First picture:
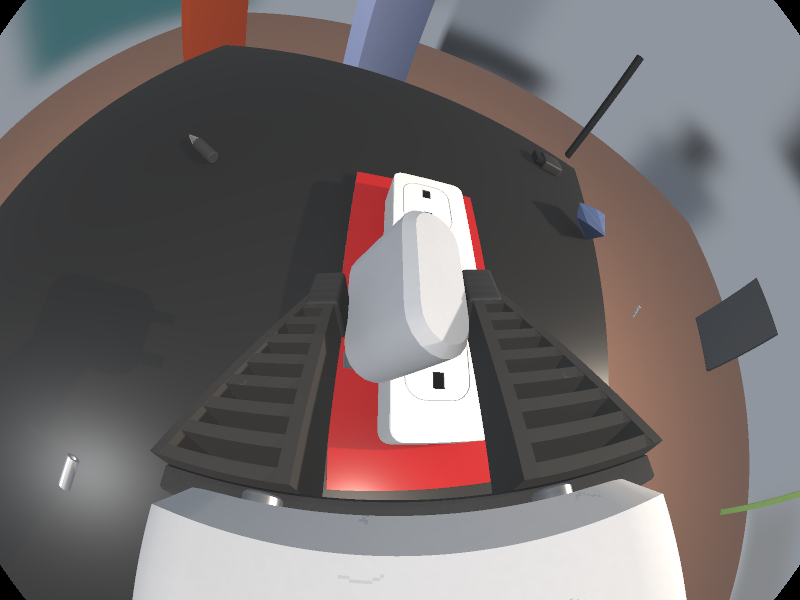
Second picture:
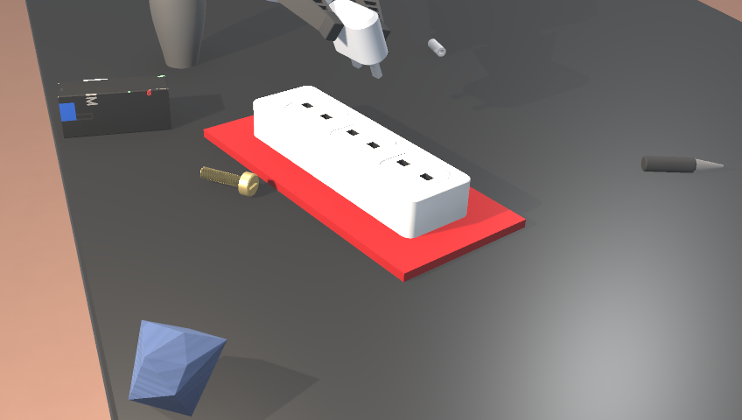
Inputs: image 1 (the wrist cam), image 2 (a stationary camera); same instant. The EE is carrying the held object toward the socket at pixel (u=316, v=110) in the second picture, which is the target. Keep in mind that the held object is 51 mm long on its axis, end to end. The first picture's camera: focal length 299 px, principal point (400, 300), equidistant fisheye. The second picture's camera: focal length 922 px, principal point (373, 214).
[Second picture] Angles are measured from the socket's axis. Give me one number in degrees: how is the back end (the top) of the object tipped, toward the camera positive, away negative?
+14°
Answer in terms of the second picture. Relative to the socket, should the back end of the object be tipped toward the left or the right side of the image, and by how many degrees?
Toward the right side, 16 degrees
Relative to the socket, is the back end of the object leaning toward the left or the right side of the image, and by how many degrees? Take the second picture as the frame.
Toward the left side, 16 degrees
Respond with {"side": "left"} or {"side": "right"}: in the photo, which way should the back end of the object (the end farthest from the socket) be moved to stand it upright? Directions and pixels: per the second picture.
{"side": "right"}
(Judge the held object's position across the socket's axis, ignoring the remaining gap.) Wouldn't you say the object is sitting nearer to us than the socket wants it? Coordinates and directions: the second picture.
No
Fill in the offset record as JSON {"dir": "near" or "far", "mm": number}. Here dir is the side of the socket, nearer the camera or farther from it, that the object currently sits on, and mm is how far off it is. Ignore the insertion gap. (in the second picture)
{"dir": "far", "mm": 27.3}
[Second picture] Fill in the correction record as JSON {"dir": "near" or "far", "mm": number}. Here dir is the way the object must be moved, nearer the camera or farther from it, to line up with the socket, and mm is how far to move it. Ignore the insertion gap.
{"dir": "near", "mm": 27.3}
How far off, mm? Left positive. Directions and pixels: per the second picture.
-35.0 mm
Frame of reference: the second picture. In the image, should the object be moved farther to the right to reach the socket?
No
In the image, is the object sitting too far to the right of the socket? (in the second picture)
Yes
